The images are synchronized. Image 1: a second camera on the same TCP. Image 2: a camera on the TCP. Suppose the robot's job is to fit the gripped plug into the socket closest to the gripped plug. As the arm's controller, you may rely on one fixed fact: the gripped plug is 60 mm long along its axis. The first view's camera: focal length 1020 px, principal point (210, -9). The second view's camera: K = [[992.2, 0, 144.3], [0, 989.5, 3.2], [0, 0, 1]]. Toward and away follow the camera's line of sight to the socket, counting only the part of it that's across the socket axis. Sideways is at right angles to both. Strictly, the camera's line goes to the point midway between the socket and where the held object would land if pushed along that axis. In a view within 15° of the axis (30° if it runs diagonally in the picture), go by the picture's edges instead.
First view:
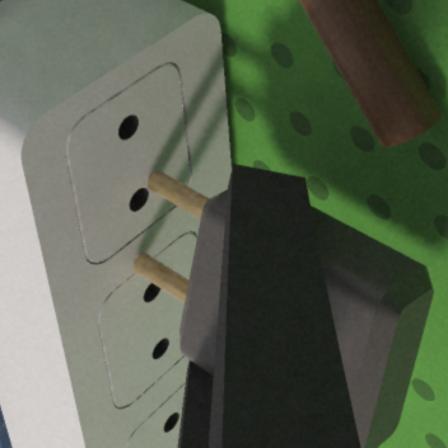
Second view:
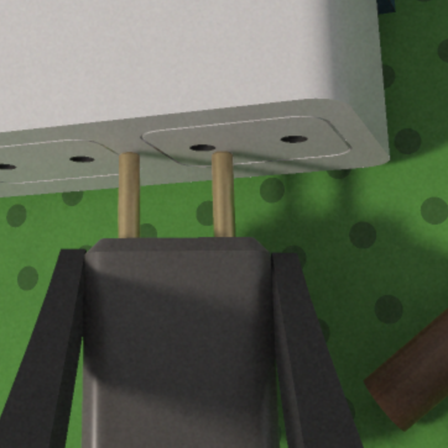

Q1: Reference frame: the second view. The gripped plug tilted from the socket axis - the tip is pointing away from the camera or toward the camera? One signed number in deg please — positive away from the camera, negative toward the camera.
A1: -2.3

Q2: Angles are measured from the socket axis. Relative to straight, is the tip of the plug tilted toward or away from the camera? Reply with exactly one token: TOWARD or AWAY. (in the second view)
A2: TOWARD

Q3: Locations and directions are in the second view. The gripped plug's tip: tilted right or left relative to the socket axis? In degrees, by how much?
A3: Left, 0.9°

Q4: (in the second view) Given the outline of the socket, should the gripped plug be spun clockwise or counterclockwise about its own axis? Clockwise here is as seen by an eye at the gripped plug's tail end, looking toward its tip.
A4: Counterclockwise

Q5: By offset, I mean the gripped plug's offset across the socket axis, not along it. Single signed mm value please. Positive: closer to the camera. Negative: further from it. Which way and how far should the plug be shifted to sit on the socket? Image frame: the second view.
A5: 6

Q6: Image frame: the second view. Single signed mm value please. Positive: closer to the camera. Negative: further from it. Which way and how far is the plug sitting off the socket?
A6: -6
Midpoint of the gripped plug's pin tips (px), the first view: (145, 220)
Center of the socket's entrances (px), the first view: (133, 164)
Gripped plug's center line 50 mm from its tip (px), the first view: (349, 343)
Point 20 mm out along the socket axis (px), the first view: (207, 210)
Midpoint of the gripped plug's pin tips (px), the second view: (175, 153)
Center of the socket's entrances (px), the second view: (247, 143)
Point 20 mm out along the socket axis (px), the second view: (250, 245)
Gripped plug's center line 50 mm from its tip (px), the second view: (179, 416)
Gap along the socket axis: 0 mm
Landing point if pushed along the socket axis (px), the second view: (175, 151)
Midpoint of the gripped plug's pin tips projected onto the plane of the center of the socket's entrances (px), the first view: (144, 219)
